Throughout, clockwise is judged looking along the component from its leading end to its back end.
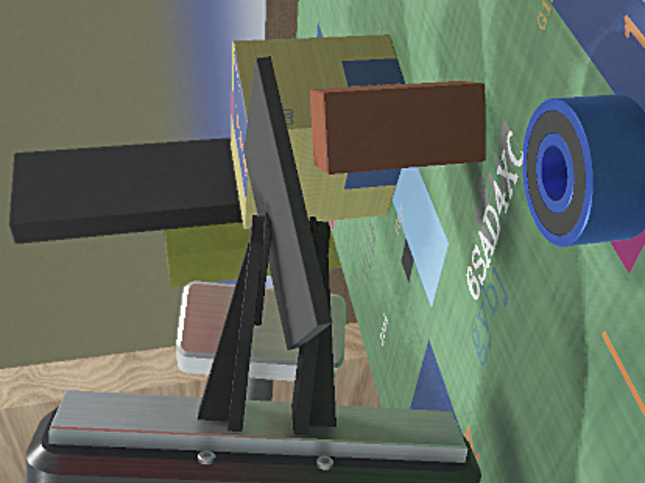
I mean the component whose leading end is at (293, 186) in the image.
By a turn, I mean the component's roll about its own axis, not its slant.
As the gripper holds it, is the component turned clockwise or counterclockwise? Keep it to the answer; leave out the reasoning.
Counterclockwise

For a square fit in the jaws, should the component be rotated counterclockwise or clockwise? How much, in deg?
Clockwise, 17 deg
